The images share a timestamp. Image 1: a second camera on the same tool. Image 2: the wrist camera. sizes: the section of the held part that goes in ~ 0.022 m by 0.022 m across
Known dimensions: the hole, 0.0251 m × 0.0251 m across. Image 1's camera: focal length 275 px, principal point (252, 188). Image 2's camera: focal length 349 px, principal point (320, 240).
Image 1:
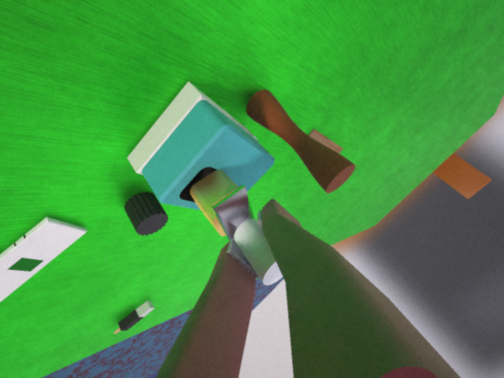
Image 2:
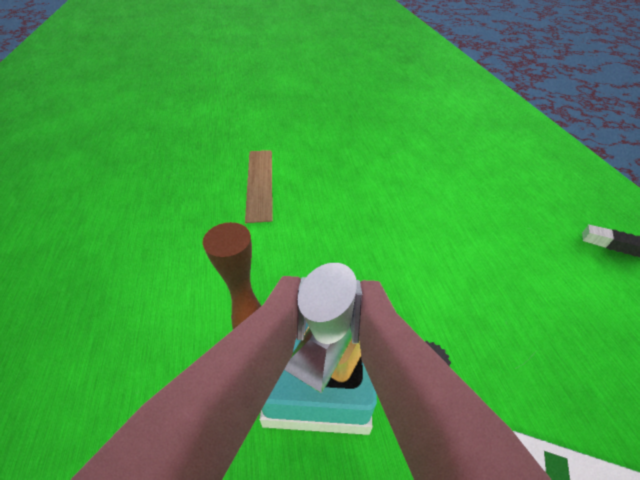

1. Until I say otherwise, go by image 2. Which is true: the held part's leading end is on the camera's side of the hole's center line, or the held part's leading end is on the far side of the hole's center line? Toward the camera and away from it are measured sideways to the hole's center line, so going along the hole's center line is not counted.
far side
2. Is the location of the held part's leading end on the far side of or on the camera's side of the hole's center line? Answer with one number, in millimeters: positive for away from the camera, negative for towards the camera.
3
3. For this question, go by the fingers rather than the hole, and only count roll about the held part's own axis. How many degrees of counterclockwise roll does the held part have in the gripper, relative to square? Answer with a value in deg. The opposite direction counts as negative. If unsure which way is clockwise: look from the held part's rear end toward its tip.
-28
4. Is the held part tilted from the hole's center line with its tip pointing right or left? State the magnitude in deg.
right, 5°
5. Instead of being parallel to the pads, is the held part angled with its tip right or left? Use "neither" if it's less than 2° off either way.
right
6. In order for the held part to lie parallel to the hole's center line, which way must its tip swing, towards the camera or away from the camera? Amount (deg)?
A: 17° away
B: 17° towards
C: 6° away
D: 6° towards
D
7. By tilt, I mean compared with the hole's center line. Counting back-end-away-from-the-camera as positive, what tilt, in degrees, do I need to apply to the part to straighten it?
6 degrees
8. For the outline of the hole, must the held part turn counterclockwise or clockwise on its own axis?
counterclockwise
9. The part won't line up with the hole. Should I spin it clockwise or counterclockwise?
Spin it 28° counterclockwise.
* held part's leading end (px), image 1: (209, 188)
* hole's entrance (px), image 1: (204, 186)
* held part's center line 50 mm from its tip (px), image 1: (263, 250)
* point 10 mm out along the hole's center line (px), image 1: (213, 198)
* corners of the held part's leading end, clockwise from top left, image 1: (188, 188), (220, 167), (228, 188), (200, 208)
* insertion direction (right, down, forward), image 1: [-0.58, -0.68, 0.44]
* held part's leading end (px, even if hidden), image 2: (336, 353)
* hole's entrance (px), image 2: (336, 361)
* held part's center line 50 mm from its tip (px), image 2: (329, 306)
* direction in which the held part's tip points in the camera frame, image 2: [0.09, 0.61, 0.79]
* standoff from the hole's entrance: 2 mm
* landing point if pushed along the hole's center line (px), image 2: (335, 355)
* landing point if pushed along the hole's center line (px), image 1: (208, 186)
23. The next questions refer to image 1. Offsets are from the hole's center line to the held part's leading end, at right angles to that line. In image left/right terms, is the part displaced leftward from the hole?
No
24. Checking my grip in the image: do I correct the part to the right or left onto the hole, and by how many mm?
Left, 2 mm
